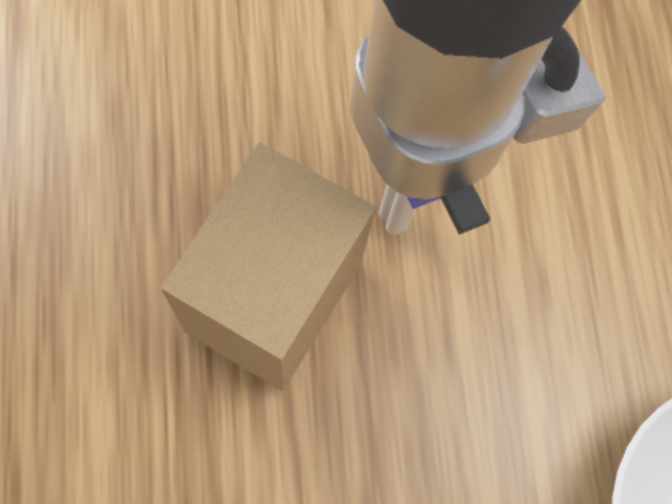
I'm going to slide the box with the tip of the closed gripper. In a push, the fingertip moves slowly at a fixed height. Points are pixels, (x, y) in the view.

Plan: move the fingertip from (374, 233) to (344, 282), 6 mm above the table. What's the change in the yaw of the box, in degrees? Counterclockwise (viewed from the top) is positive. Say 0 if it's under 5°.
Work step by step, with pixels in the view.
In the view, it goes mostly down.
The center of mass is at (271, 275). Projected to the push's height, it's at (273, 295).
The push's line passes right of the center of mass.
Pushing down, right of the center of mass, turns it clockwise.
Answer: -18
